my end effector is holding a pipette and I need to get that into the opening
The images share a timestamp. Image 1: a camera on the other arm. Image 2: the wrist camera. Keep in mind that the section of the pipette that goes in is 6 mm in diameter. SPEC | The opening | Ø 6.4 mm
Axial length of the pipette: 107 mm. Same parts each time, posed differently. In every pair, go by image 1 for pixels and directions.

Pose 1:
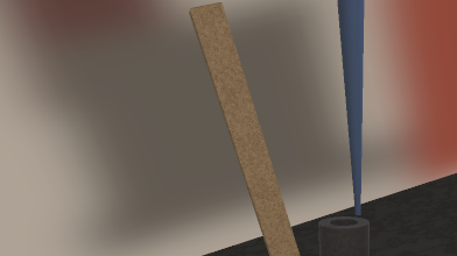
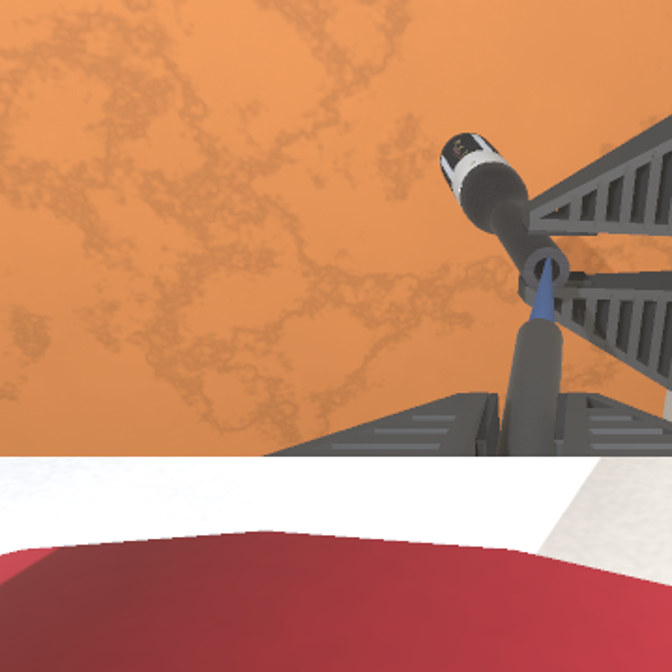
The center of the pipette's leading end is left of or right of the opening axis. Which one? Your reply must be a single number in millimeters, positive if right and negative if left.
3.2

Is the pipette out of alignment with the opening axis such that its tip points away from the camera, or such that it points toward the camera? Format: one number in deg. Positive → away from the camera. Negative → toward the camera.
-14.8

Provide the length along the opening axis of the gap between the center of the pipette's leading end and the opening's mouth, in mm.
1.5 mm

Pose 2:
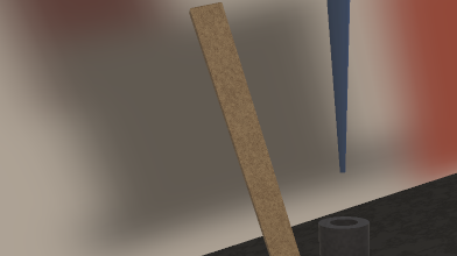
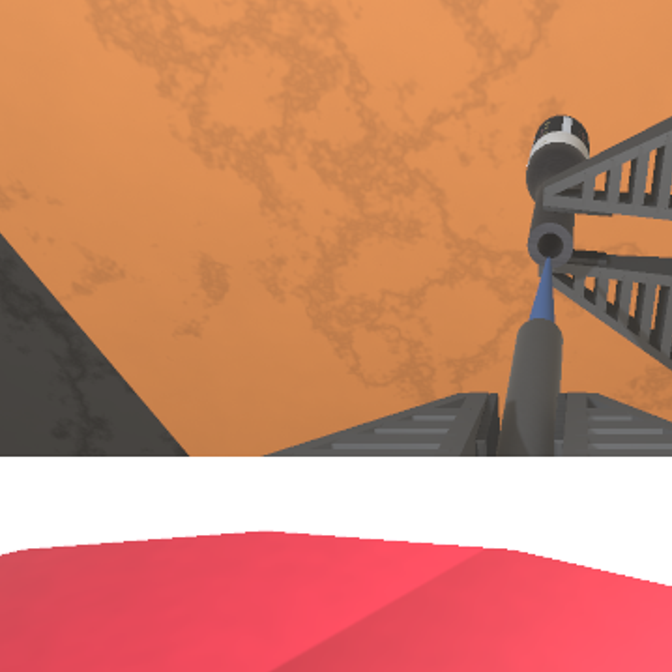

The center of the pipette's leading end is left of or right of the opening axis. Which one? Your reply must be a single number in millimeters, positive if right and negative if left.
0.0

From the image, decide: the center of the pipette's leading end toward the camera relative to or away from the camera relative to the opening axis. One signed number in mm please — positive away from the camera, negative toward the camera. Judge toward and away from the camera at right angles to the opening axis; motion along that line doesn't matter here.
0.0

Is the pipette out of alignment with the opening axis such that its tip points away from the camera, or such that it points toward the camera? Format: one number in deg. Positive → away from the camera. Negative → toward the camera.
0.0

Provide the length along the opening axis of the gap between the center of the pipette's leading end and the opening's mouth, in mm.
11.2 mm
